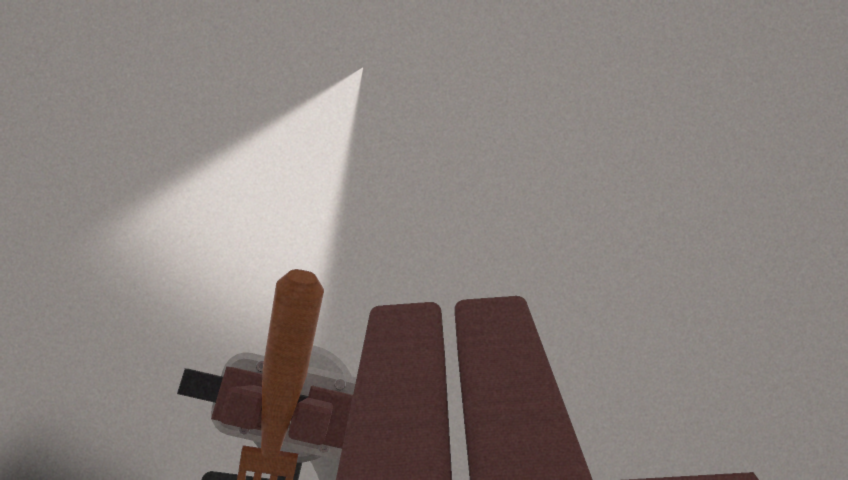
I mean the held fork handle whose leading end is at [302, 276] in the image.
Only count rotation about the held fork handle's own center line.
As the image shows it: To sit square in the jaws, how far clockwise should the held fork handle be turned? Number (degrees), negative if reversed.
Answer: 5
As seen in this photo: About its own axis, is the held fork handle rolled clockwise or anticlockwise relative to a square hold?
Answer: anticlockwise
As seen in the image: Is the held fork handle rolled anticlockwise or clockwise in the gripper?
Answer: anticlockwise
